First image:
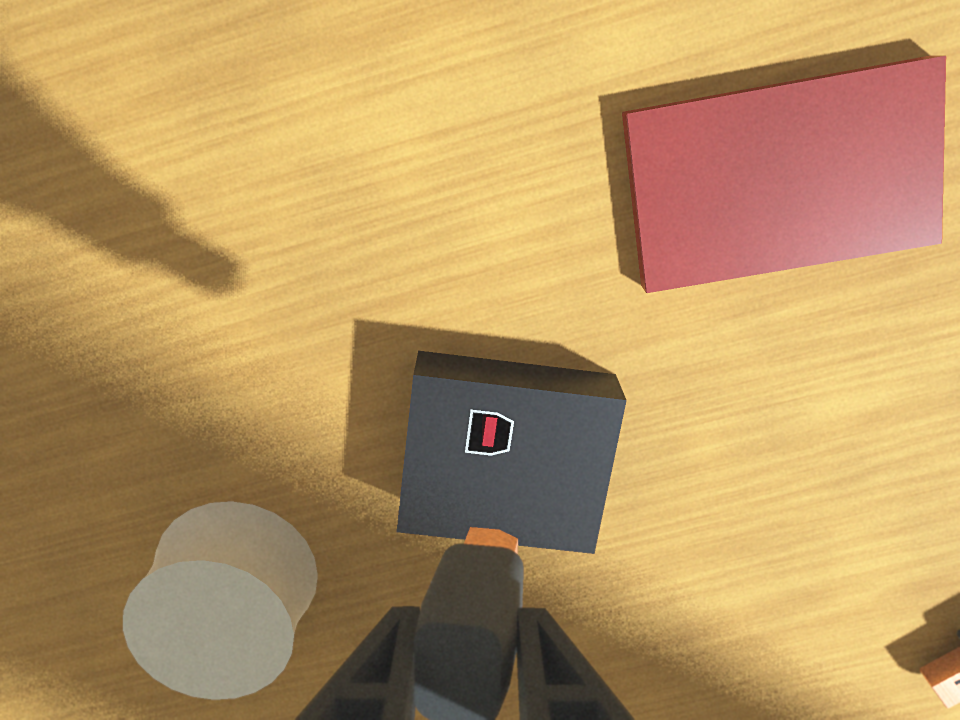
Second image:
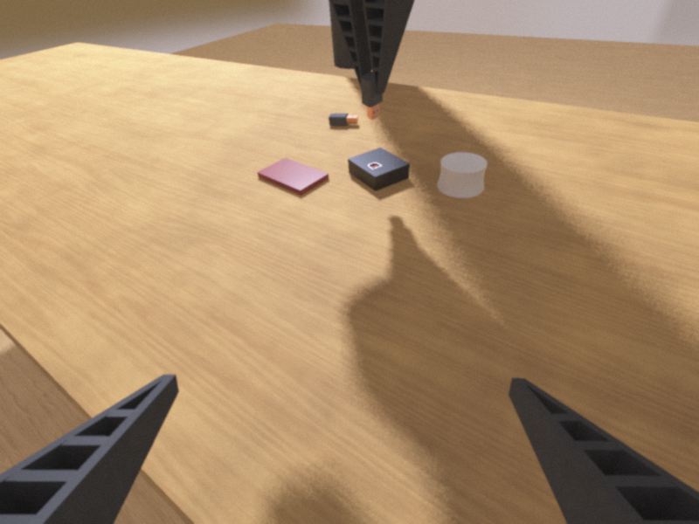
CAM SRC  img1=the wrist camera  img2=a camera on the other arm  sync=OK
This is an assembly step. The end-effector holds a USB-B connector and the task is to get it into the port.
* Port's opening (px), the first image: (489, 433)
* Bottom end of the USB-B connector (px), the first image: (493, 552)
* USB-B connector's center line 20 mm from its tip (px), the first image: (473, 621)
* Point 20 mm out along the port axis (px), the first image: (491, 483)
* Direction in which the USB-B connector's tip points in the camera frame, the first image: [0.15, -0.21, 0.97]
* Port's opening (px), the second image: (374, 165)
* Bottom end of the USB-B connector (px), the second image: (372, 116)
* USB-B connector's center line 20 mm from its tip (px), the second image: (371, 91)
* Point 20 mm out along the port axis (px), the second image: (373, 142)
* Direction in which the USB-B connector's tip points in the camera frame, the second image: [0.08, 0.60, 0.80]
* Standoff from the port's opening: 4.14 cm
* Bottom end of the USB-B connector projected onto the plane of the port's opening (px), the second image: (374, 165)
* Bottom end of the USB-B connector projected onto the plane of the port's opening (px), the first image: (490, 433)
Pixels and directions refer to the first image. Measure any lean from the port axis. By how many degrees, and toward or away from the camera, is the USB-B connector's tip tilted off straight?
9 degrees, away from the camera.
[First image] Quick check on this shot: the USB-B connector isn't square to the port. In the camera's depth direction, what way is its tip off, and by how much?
Away from the camera, 9°
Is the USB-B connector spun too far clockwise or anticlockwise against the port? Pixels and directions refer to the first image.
anticlockwise
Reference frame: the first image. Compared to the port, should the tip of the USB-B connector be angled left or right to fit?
Left.
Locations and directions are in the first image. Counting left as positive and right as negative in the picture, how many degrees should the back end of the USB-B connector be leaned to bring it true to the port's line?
-8°
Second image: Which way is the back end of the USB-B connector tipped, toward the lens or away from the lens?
Toward the lens
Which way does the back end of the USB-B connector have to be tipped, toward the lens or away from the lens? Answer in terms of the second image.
Away from the lens
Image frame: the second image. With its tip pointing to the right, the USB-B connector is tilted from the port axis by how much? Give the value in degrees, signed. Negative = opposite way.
0
